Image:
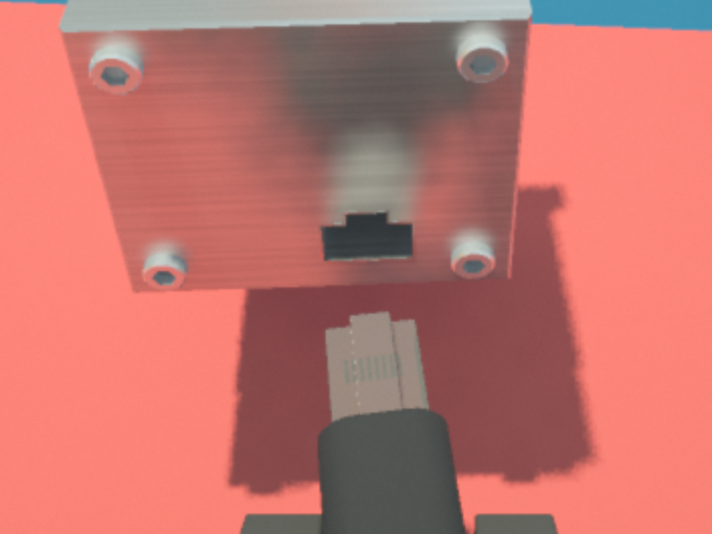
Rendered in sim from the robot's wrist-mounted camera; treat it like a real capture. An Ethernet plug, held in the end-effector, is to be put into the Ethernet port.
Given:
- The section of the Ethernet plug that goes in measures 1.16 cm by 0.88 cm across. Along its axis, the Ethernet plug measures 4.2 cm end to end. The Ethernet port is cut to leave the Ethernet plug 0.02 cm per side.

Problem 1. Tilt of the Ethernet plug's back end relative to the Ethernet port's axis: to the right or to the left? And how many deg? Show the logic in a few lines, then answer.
Tip at (370, 338)
20 mm back along its center line: (387, 483)
If it were straight, that would be at (372, 484)
The difference has a component of 15.4 px to the right
At about 8.64 px/mm, that's 15.4 / 8.64 = 1.8 mm
Its back end leans asin(1.8 / 20) = 5° that way, so its tip points to the left
Final answer: Right, 5 degrees
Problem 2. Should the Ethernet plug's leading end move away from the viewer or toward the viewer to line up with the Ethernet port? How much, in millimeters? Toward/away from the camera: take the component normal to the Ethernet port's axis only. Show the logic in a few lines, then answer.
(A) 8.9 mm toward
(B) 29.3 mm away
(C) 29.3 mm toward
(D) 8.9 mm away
Tip at (370, 338), Ethernet port at (367, 242)
Gap along the axis ≈ 8.8 mm
Pushed straight in, it lands at (370, 285)
Its miss has a component of 42.8 px away from the viewer
Scale that way ≈ 4.83 px/mm
Offset = 42.8 / 4.83 = 8.9 mm
Final answer: A
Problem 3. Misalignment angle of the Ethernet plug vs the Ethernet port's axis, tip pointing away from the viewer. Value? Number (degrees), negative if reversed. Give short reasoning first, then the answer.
If it were straight, the Ethernet plug would be seen about 54° from end-on
It's seen about 54° from end-on
Its back end leans 54 - 54 = 0°
Final answer: 0
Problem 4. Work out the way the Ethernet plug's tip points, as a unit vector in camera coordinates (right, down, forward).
[-0.14, -0.62, 0.78]
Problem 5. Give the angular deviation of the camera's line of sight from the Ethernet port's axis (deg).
49 degrees
